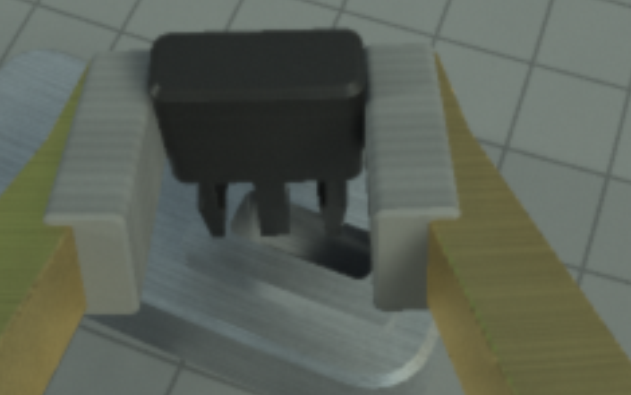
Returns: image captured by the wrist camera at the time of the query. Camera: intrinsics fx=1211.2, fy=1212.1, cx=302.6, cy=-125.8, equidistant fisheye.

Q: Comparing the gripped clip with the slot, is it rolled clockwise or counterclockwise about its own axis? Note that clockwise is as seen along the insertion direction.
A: counterclockwise
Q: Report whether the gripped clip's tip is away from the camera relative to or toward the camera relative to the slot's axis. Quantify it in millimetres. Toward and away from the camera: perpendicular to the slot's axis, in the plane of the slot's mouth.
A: away, 0.5 mm
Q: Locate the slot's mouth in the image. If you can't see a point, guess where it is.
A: [305, 234]
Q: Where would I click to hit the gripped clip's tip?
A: [275, 217]
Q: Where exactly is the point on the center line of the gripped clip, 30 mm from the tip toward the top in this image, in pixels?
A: [260, 101]
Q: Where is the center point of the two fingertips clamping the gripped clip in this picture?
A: [263, 93]
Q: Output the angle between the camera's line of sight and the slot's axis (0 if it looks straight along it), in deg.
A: 25.2 deg
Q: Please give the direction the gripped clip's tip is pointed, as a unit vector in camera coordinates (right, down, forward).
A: [0.04, 0.67, 0.74]
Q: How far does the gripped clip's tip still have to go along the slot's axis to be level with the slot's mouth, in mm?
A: 5.3 mm
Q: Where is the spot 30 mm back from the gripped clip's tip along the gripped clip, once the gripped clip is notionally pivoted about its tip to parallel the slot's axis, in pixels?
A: [261, 100]
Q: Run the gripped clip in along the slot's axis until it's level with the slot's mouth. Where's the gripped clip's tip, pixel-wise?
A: [277, 233]
